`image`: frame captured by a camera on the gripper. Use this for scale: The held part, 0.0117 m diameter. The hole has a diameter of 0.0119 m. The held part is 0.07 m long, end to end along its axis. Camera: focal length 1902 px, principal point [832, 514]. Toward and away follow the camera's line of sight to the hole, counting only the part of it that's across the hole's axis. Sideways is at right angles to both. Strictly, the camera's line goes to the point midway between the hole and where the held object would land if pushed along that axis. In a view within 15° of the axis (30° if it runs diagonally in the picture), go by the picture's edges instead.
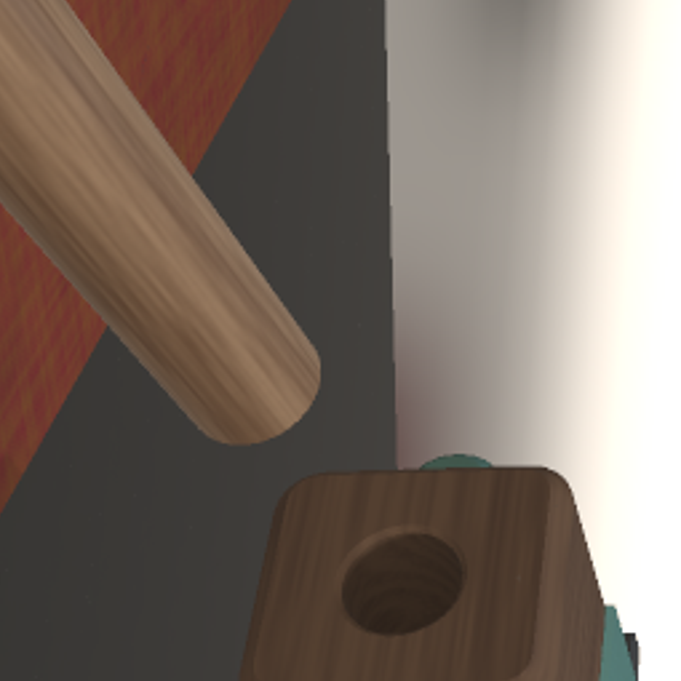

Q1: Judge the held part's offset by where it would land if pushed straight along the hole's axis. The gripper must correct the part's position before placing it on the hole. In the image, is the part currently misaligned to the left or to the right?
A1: To the left
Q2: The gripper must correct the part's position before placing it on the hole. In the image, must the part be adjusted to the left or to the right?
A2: To the right
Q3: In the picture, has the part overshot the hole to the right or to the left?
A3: It has overshot to the left.
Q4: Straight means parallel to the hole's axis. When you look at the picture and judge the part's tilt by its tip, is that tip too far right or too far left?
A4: The tip is too far right.
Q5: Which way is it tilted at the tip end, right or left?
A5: right
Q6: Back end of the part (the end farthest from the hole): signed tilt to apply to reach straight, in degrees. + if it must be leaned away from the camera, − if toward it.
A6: 5°
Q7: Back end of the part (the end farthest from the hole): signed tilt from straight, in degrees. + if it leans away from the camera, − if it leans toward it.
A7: -5°
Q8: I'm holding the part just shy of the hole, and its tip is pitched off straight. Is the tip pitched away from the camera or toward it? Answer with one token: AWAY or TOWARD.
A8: AWAY
